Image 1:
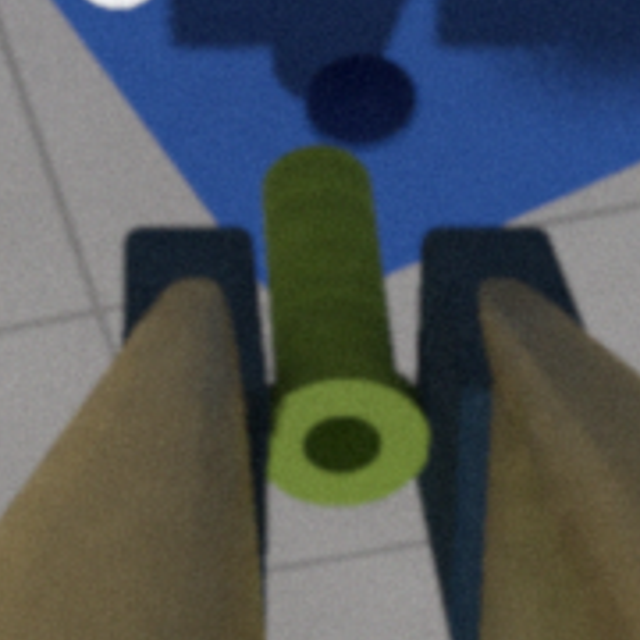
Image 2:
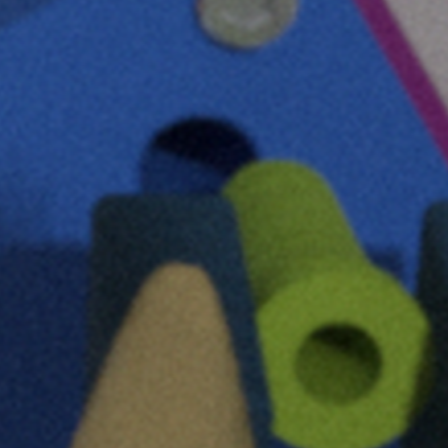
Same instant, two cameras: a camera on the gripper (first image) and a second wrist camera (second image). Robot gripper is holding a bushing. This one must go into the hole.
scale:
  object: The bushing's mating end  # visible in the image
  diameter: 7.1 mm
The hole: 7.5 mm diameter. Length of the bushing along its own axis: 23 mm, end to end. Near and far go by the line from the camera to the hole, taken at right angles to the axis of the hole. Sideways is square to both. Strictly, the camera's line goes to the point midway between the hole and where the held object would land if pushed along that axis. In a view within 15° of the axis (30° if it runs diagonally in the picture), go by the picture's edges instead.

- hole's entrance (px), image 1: (361, 103)
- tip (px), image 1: (316, 189)
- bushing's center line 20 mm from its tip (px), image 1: (338, 410)
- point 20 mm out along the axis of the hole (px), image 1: (389, 302)
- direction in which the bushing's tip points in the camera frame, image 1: [0.00, -0.52, 0.85]
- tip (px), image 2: (277, 217)
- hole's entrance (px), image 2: (200, 177)
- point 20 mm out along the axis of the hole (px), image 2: (237, 290)
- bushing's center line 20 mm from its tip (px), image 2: (330, 344)
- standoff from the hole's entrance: 9 mm
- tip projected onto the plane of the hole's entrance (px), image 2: (258, 172)
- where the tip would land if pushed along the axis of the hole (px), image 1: (308, 108)
